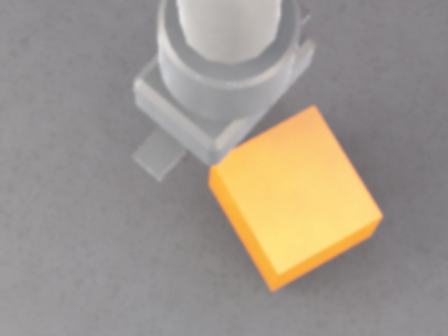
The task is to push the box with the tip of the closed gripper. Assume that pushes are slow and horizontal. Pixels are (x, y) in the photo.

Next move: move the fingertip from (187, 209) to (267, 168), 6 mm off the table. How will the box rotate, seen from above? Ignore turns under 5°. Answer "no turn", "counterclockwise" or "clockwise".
clockwise
